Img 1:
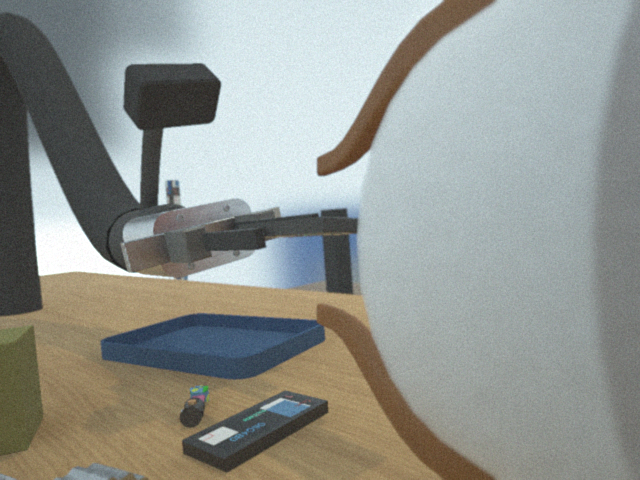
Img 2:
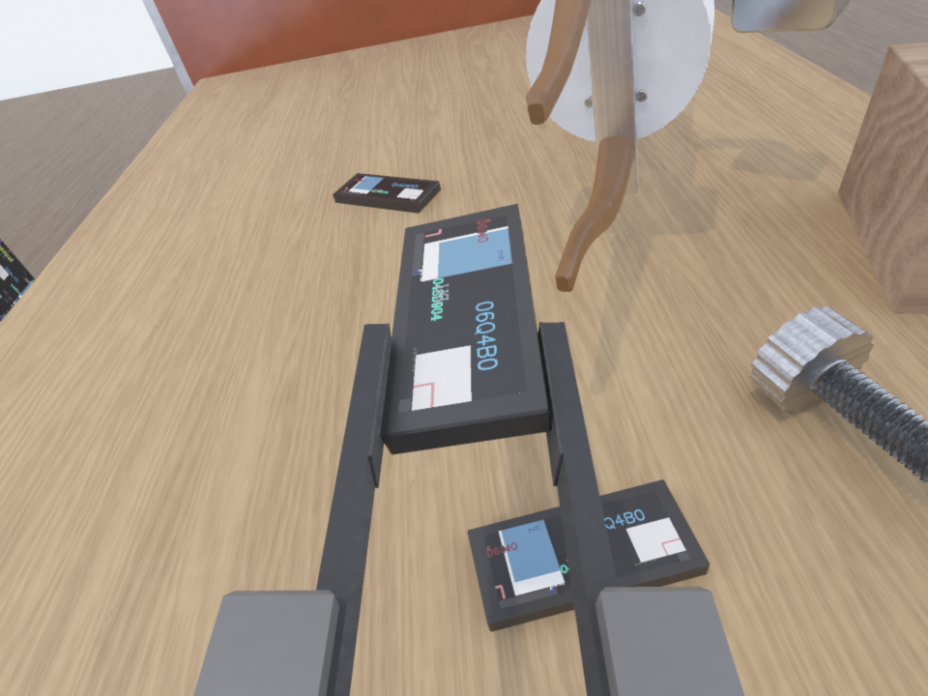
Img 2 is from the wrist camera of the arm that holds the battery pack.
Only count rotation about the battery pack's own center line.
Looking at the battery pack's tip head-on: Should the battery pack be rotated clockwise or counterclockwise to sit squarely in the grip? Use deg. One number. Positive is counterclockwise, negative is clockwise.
13
